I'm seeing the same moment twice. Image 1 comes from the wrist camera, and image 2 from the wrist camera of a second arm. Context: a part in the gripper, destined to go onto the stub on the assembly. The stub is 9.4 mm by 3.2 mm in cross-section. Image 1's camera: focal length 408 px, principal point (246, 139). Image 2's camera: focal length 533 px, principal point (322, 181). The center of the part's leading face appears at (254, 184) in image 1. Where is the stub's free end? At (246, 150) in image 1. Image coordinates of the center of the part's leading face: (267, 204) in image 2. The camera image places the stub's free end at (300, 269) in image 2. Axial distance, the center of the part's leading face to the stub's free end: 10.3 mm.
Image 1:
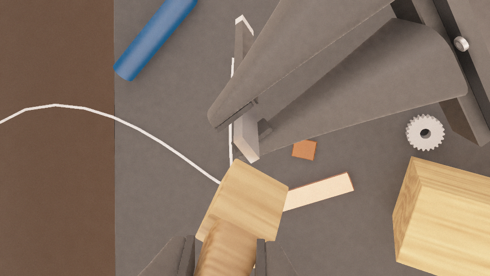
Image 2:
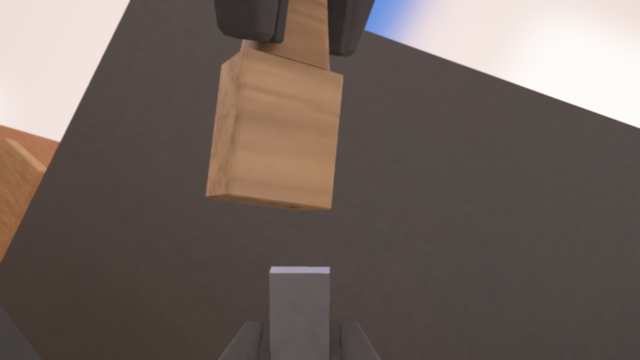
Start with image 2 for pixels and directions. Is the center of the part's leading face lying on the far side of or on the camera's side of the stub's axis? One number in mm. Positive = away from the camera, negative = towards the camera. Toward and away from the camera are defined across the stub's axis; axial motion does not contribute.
1

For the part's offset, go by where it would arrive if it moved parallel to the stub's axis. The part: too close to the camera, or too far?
Too far

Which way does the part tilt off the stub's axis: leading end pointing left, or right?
left

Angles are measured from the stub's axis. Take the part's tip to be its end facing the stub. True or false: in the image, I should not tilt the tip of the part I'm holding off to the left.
True

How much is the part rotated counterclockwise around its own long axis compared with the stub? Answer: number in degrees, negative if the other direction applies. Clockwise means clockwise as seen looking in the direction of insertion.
30

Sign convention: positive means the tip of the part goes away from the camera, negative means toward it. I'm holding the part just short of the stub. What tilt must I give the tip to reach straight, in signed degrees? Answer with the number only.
15

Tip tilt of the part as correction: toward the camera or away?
As correction, the tip should be tilted 15° away from the camera.
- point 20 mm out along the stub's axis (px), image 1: (247, 192)
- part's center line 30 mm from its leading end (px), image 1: (222, 269)
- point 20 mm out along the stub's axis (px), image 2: (299, 143)
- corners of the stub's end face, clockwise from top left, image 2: (271, 266), (329, 266), (329, 273), (269, 272)
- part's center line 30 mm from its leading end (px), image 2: (287, 22)
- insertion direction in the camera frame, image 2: [0.00, 0.99, 0.14]
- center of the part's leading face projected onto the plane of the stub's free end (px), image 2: (268, 268)
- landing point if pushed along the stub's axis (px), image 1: (253, 163)

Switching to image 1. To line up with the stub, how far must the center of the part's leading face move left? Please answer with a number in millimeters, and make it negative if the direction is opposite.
2

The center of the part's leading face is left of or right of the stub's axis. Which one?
right
